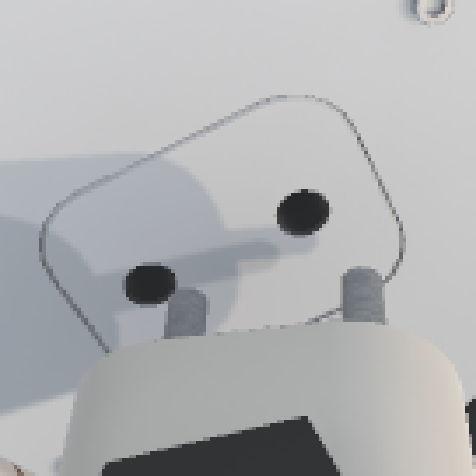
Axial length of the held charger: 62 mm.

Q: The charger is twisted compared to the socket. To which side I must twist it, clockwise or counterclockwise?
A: Counterclockwise
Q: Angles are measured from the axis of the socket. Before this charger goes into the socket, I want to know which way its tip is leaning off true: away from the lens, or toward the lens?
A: Toward the lens
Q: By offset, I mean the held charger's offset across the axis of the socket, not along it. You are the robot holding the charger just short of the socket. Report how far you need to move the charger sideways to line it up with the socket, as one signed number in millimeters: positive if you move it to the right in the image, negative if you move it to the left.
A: -4.0 mm
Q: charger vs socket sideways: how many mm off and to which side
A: 4.0 mm, right
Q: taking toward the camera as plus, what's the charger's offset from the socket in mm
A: -3.1 mm
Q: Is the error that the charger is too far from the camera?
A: Yes
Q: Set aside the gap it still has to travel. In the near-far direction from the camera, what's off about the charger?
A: It's too far from the camera.
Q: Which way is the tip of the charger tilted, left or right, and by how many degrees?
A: Right, 13 degrees
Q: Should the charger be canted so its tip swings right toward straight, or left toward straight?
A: Left
